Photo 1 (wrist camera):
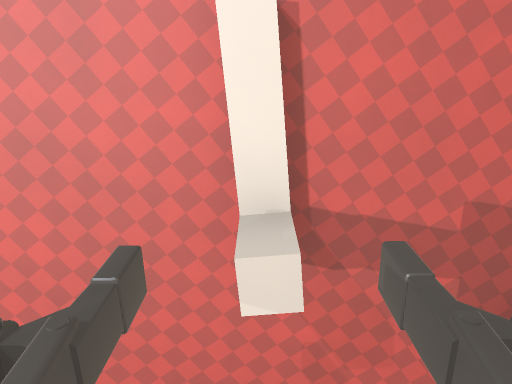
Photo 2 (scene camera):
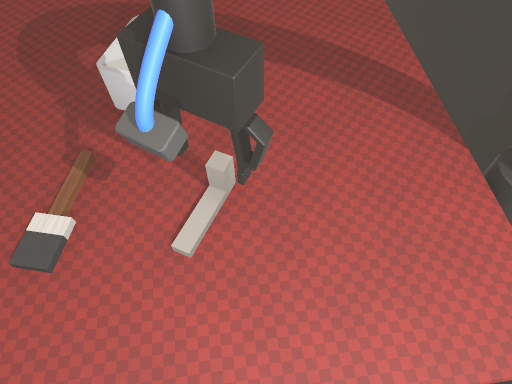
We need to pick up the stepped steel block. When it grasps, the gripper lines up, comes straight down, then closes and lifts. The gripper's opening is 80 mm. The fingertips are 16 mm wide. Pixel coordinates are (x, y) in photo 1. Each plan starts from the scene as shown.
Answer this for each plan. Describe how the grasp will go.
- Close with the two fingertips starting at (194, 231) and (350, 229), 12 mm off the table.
It's held firmly, and lifts cleanly.
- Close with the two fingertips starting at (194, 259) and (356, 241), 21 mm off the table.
It's held firmly, and lifts cleanly.
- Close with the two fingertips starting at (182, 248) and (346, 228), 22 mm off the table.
It's held firmly, and lifts cleanly.
